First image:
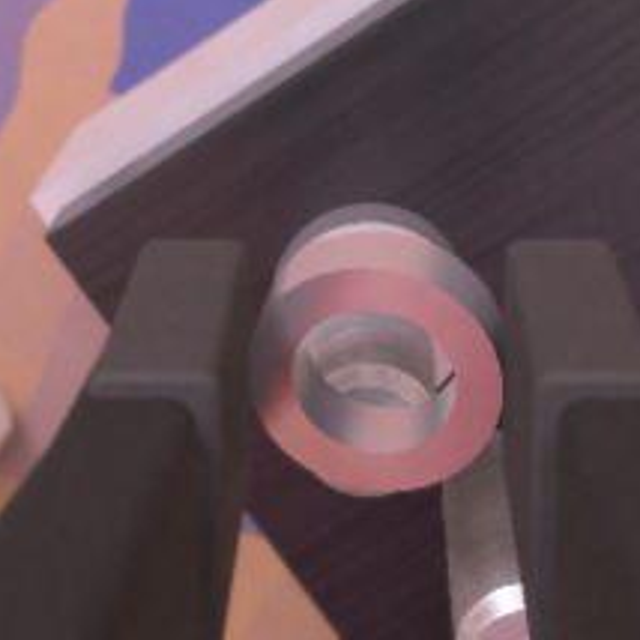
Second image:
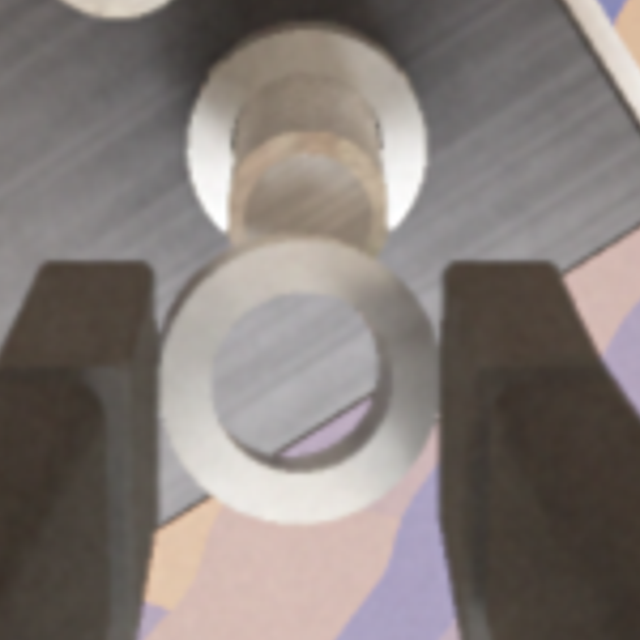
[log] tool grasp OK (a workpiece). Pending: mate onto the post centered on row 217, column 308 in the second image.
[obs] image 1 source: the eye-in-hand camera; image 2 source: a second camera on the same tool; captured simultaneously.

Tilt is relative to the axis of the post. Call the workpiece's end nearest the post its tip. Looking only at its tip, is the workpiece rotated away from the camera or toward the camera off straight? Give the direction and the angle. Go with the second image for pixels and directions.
Away from the camera, 9°
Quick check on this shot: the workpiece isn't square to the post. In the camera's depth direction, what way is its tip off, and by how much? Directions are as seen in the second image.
Away from the camera, 9°
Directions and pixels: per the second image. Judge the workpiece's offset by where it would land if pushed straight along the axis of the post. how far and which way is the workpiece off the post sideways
1 mm left
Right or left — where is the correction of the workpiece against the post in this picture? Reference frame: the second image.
Right
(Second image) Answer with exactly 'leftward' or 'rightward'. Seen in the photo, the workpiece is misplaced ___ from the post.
leftward
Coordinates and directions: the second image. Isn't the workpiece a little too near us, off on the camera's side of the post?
No
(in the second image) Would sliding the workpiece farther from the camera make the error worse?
Yes
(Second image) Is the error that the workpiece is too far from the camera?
Yes
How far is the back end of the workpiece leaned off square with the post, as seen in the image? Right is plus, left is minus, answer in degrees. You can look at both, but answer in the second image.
8°
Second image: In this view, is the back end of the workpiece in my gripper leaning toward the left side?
No
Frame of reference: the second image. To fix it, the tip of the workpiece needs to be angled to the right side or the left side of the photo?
It needs to be angled to the right side.
